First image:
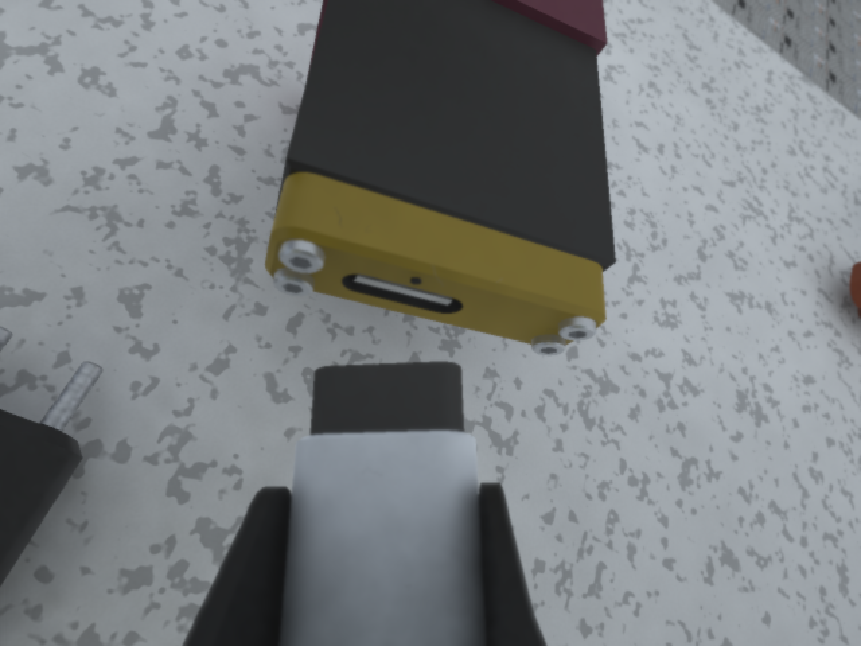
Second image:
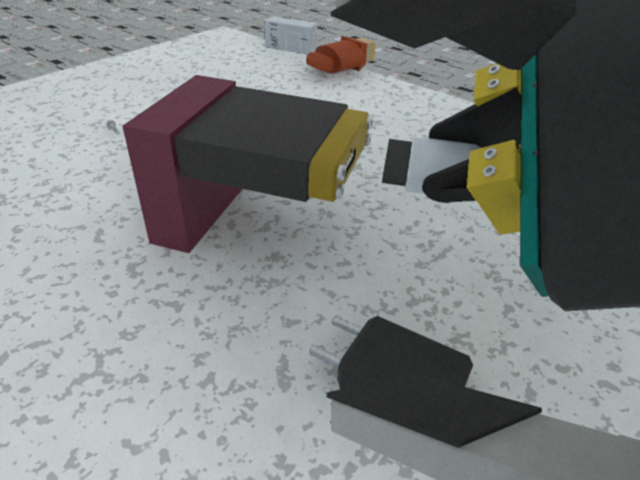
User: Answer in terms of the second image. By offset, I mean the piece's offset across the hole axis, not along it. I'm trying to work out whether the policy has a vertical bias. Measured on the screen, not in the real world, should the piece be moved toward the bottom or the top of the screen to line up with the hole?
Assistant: Bottom
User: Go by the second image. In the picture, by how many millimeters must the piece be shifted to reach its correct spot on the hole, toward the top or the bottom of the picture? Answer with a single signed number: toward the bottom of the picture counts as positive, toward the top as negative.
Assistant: +4 mm
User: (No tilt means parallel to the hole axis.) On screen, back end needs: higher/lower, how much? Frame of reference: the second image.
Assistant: Lower, 3°
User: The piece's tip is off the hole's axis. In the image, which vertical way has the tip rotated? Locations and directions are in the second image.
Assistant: Down
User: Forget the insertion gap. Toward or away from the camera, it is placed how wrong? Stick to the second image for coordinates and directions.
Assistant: Too much toward the camera
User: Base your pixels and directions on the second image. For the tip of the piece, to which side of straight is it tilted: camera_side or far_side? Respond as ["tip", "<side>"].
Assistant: ["tip", "camera_side"]
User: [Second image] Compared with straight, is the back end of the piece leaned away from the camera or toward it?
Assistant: Away from the camera
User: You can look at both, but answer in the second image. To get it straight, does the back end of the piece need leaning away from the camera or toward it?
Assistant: Toward the camera
